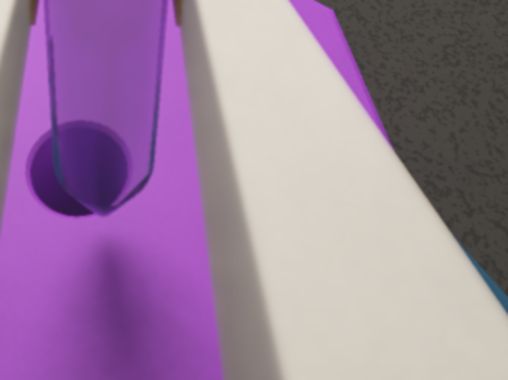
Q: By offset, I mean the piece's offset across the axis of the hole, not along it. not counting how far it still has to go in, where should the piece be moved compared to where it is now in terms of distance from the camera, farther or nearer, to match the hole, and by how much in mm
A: farther, 13.2 mm
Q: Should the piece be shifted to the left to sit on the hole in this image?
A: Yes
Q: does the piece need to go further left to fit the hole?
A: yes
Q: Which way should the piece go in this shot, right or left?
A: It should go left.
